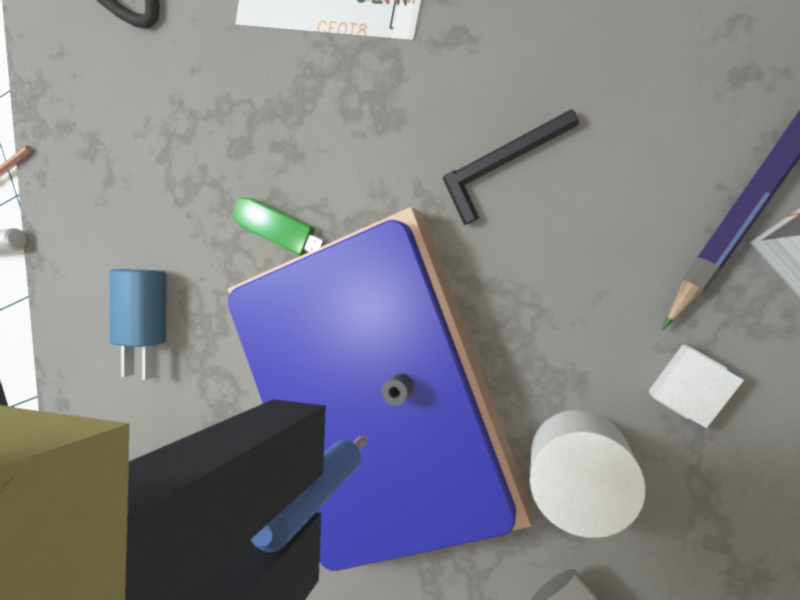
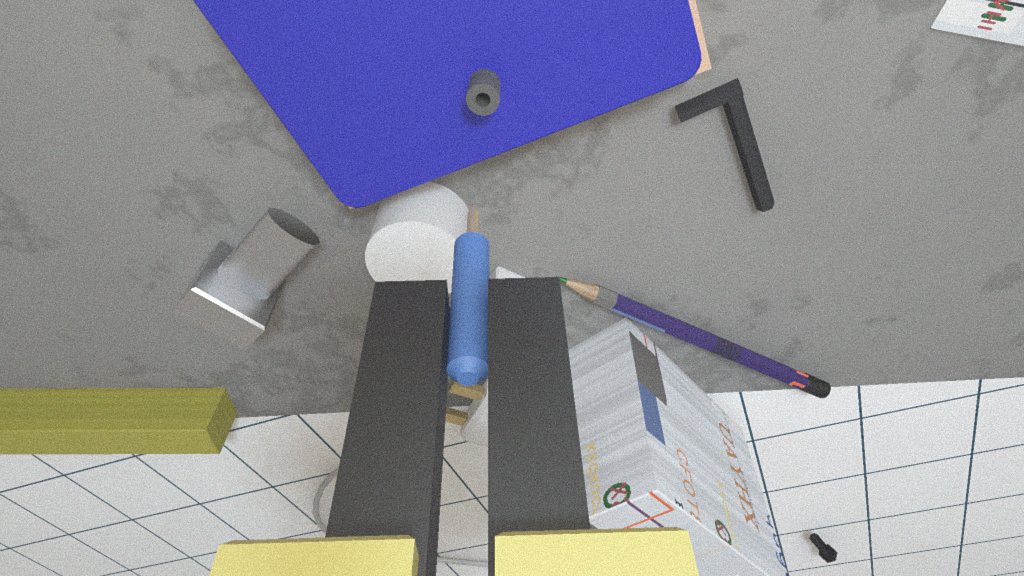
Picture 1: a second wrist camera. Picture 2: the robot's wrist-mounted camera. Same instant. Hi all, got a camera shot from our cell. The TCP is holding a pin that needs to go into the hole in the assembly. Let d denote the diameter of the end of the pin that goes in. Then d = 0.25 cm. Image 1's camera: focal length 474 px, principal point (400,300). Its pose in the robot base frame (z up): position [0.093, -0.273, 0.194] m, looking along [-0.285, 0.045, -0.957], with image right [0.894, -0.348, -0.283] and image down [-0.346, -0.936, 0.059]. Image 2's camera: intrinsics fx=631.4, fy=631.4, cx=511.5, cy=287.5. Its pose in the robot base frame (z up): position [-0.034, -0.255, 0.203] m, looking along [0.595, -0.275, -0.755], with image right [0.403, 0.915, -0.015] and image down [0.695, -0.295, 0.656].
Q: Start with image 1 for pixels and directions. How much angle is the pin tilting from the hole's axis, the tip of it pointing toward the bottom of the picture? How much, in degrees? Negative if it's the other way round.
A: 2

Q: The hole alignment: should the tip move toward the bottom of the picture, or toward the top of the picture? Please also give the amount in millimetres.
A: 1 mm up

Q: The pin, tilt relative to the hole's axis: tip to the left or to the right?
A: left

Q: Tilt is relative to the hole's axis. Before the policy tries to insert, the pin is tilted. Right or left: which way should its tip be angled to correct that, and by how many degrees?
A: Right, 2 degrees

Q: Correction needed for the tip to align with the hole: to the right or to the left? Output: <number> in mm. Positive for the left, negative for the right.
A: 6

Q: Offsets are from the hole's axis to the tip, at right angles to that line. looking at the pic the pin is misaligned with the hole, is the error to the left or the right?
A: to the right

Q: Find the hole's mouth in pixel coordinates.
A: (394,392)

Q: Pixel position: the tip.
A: (366,436)

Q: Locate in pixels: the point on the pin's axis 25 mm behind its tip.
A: (329,471)

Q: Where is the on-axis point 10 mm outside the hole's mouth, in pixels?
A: (385,399)

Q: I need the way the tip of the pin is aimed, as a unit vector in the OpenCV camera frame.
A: [0.25, -0.02, 0.97]

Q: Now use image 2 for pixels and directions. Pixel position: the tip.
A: (473,204)

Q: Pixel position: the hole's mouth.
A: (482,99)

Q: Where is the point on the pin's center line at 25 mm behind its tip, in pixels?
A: (470,275)

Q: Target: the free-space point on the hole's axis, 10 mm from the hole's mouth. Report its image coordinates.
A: (480,116)

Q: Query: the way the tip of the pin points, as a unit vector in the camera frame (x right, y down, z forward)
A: [-0.03, -0.68, 0.73]

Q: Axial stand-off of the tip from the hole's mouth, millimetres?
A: 44 mm

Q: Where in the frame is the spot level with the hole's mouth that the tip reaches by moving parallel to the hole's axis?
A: (482,119)

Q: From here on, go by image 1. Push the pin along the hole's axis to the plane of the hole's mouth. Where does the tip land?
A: (410,395)
